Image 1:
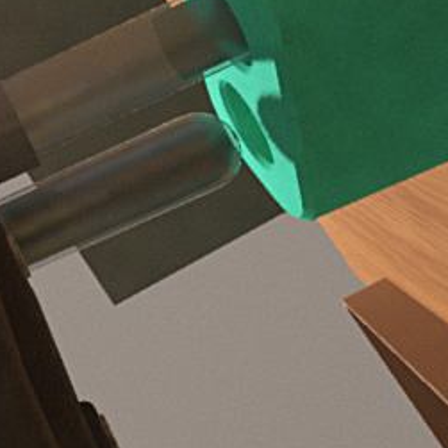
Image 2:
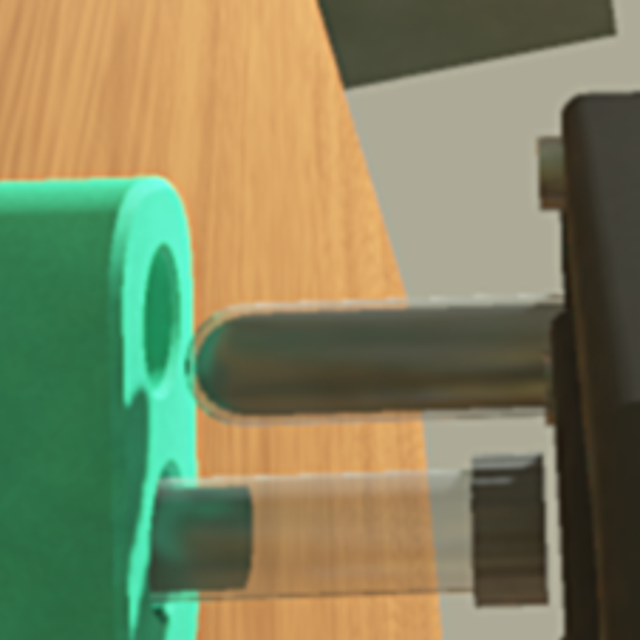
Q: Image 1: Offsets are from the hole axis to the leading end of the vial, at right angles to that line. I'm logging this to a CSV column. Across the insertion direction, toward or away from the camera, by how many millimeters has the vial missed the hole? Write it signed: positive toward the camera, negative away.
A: 4.8
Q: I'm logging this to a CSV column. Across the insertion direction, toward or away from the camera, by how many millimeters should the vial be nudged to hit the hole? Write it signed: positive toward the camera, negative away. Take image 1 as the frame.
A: -4.8
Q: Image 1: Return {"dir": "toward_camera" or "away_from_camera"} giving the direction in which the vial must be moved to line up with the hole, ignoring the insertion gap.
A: {"dir": "away_from_camera"}
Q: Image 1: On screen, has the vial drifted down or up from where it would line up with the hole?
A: Down
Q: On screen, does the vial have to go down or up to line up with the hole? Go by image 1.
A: Up
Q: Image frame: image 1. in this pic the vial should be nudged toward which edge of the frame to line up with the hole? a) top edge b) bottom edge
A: a
